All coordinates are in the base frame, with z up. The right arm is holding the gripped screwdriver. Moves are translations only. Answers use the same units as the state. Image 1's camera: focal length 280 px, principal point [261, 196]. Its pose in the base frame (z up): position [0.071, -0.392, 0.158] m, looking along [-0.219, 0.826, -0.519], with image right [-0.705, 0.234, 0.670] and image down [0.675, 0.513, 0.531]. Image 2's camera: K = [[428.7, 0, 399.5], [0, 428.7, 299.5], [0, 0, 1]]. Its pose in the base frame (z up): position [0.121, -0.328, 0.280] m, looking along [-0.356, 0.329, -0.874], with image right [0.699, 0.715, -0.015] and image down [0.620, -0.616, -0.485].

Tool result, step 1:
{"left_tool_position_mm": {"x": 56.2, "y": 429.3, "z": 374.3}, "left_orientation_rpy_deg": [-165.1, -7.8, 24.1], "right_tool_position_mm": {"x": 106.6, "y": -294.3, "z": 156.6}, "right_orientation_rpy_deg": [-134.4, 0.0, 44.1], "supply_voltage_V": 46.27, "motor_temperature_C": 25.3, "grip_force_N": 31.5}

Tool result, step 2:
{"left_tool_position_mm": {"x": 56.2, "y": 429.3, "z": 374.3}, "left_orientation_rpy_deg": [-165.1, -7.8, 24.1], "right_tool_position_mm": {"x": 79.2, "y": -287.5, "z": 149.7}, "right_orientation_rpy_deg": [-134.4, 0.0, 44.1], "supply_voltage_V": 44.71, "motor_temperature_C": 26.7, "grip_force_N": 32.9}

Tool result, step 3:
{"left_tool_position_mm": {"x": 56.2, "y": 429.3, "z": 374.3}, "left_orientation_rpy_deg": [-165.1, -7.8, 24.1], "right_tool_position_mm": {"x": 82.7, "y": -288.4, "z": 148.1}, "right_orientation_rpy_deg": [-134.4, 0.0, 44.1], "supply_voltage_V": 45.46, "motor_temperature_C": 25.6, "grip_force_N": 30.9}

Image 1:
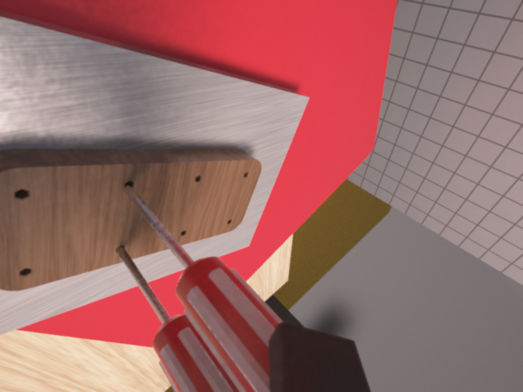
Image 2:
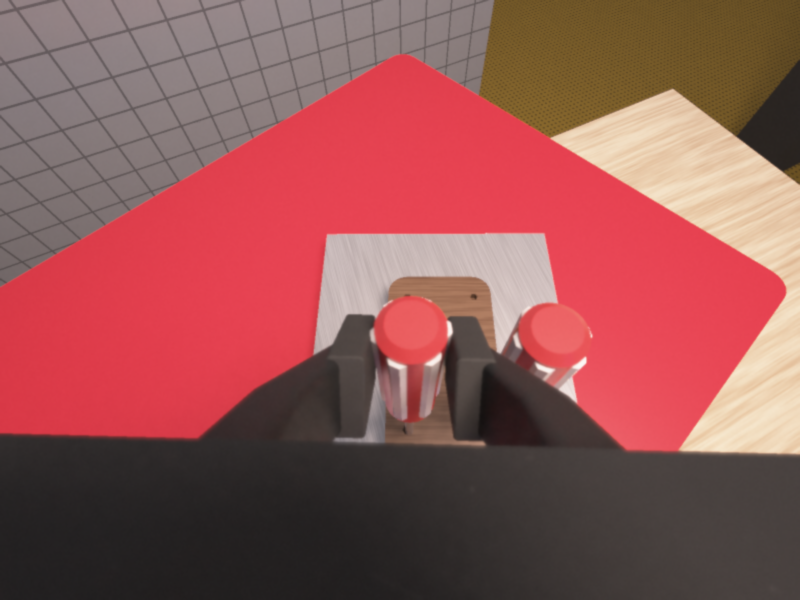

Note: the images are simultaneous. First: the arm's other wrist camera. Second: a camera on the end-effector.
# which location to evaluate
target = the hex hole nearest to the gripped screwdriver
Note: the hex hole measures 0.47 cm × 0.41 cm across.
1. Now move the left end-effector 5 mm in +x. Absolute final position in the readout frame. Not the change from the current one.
{"x": 61.2, "y": 429.3, "z": 374.3}

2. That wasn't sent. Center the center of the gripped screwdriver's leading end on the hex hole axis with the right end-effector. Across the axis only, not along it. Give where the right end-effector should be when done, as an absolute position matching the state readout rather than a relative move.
{"x": 80.8, "y": -288.2, "z": 148.1}
